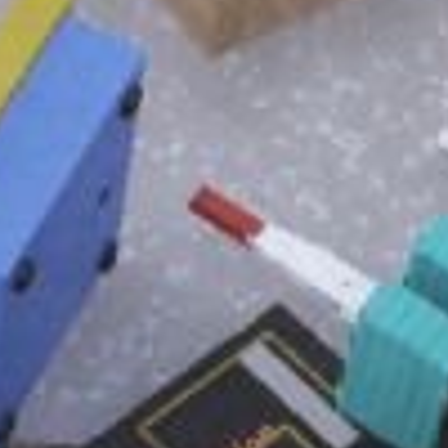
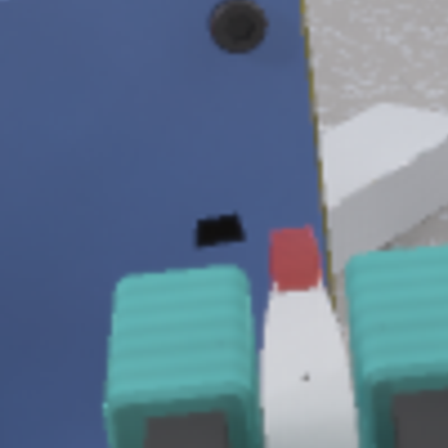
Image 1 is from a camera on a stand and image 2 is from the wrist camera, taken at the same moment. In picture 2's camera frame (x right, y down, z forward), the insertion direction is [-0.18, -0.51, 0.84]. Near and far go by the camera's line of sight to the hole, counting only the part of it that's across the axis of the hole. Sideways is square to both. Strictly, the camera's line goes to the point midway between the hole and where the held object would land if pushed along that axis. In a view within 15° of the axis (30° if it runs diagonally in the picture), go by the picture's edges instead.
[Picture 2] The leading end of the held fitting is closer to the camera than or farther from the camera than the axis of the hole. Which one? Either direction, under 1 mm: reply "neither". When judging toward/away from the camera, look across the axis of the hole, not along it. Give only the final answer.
Closer
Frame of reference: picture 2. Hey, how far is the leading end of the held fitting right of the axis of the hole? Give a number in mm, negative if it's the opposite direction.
5.3
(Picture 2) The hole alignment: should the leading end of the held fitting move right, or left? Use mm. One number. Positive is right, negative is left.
-5.3
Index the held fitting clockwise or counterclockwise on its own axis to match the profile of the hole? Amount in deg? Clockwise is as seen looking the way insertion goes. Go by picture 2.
0°
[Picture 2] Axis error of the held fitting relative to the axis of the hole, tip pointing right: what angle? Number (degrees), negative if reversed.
9
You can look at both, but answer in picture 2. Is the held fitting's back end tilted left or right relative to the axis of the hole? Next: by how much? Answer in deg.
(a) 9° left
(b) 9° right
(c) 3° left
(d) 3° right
a
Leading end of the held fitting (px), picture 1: (196, 195)
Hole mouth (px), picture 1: (104, 196)
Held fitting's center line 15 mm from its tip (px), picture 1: (285, 252)
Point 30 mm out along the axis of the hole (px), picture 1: (297, 285)
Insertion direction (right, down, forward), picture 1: [-0.86, -0.36, 0.36]
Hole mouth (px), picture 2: (219, 230)
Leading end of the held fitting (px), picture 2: (292, 240)
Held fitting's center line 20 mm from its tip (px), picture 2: (304, 360)
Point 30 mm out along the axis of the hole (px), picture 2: (284, 387)
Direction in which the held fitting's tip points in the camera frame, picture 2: [-0.03, -0.55, 0.83]
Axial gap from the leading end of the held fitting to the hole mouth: 12.0 mm
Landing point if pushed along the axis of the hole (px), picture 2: (265, 187)
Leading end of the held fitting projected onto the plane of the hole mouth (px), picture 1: (119, 160)
